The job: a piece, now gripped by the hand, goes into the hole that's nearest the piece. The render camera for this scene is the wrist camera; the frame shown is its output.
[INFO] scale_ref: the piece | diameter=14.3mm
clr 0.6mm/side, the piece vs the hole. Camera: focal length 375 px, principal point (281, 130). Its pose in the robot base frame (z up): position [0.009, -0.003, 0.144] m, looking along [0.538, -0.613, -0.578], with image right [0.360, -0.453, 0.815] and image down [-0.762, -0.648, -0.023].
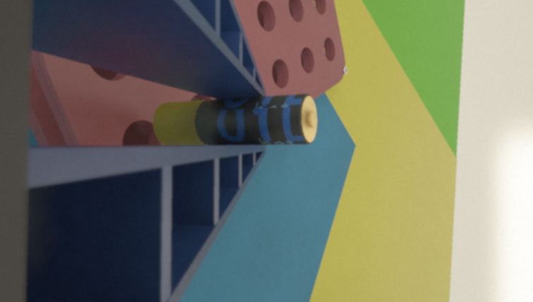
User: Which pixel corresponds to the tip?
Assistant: (167, 123)

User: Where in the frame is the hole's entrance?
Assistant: (143, 142)

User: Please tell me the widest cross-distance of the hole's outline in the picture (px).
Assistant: 44 px

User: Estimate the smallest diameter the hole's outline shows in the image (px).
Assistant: 39 px

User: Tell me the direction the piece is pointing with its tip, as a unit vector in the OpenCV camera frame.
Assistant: [-0.92, 0.02, 0.40]

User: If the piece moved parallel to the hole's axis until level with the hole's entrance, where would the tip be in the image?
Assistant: (144, 125)

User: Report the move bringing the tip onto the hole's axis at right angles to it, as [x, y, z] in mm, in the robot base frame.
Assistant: [-4.9, -3.4, 0.0]

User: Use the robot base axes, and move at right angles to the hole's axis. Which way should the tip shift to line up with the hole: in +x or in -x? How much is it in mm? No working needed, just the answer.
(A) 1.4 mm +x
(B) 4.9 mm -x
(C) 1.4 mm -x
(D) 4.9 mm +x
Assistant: B

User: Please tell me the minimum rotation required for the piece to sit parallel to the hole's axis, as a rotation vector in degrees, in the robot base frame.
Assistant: [-9, -7, 0]

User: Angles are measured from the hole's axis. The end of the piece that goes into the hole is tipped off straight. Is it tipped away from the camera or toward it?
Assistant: toward

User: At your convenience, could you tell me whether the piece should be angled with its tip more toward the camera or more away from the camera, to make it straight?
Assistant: Away
